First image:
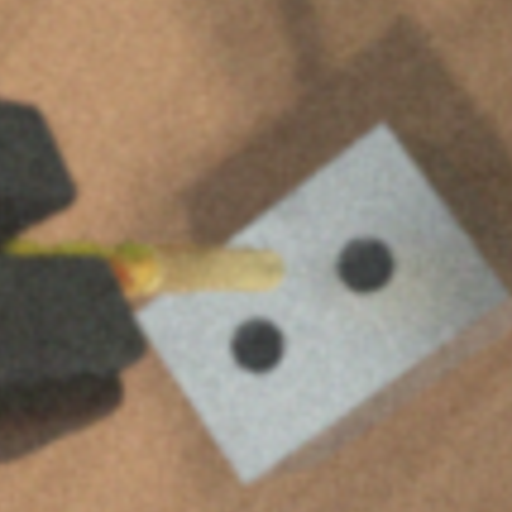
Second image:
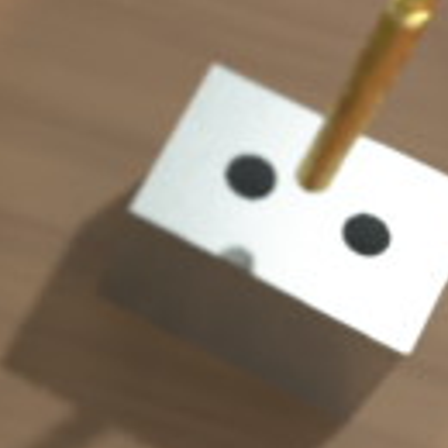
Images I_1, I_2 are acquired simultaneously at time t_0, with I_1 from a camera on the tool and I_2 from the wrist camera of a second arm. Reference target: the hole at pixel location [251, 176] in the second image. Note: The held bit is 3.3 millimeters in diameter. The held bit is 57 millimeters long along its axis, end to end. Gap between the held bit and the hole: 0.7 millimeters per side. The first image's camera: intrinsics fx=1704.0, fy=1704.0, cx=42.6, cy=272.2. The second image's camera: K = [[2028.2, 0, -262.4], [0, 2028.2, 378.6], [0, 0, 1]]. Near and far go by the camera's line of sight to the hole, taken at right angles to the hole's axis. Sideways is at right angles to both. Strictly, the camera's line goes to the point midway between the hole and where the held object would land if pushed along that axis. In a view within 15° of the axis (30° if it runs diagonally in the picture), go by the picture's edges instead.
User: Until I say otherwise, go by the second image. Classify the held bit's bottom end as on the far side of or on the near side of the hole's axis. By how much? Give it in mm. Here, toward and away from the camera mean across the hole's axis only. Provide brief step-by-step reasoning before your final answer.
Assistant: The second image: leading end at (312, 180), hole at (251, 176)
The first image: leading end at (265, 269), hole at (365, 265)
Let g be the gap along the axis, d the offset away from the second image's camera, and s the offset to the right in the second image
s ≈ 4.6 mm
In the second image it looks 1.9 mm out along the axis: 0.51 g + 0.86 d - 0.02 s = 1.9
In the first image it looks 7.4 mm out along the axis: 0.28 g - 0.64 d + 0.72 s = 7.4
Solving: g = 8.4 mm, d = -2.7 mm
So: Near side, 2.7 mm
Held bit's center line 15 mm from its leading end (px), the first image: (197, 269)
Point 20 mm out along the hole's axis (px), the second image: (312, 60)
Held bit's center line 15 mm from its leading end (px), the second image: (366, 84)
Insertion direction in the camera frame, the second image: [-0.01, 0.37, 0.93]
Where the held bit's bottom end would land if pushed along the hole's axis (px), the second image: (285, 224)
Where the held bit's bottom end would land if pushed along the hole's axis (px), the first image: (301, 272)
